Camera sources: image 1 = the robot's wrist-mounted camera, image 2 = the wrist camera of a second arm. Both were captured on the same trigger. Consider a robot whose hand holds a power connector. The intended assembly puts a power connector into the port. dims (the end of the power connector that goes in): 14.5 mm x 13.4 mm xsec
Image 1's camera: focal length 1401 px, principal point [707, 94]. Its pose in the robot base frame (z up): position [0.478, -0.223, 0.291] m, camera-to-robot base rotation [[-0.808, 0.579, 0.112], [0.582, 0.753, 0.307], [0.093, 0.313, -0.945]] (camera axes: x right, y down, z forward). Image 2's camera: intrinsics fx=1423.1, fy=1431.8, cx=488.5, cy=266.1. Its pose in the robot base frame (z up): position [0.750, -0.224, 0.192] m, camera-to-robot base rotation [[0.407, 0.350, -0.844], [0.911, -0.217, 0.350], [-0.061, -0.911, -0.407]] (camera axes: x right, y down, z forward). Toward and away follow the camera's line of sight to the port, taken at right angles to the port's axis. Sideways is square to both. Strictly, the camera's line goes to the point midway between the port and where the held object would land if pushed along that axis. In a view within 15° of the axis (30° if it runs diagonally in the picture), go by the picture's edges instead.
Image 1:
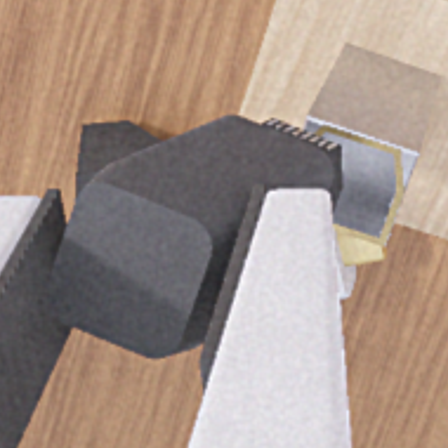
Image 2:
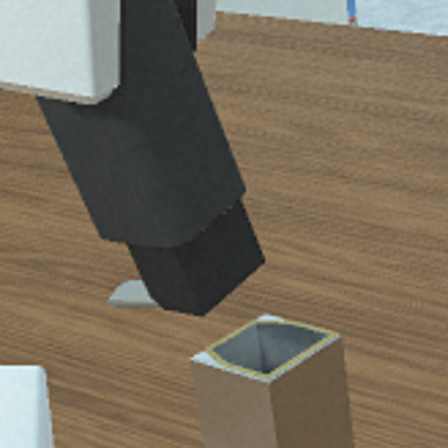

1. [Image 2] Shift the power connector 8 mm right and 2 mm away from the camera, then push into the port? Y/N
No. Swing the power connector's tail end 12° right and 5° away from the camera, pivoting on its tip. Then make that move, and slide it straight in.
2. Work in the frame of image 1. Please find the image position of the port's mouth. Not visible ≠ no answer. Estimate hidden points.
[346, 183]
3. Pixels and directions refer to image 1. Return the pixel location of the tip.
[292, 174]
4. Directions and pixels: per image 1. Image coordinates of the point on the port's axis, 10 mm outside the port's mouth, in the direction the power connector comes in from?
[335, 209]
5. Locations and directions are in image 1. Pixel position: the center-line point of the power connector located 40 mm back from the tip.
[161, 251]
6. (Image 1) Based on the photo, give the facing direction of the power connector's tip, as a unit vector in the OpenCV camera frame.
[0.07, -0.16, 0.99]
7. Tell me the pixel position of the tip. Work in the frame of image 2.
[203, 284]
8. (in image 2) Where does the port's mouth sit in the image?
[266, 345]
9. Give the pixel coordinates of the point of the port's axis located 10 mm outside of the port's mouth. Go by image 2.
[258, 286]
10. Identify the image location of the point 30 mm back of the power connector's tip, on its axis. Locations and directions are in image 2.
[128, 107]
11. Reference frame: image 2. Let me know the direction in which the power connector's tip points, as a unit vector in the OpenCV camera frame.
[0.25, 0.83, 0.51]
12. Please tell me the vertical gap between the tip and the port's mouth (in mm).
12 mm
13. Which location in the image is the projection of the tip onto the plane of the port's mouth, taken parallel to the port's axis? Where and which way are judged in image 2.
[215, 358]
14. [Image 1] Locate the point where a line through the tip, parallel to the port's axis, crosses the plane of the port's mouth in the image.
[308, 143]
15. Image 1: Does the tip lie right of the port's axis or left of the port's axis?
Left
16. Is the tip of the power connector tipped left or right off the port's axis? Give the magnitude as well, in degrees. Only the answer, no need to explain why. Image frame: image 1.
Right, 13°
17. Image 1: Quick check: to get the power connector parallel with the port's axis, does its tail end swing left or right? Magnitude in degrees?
Right, 13°
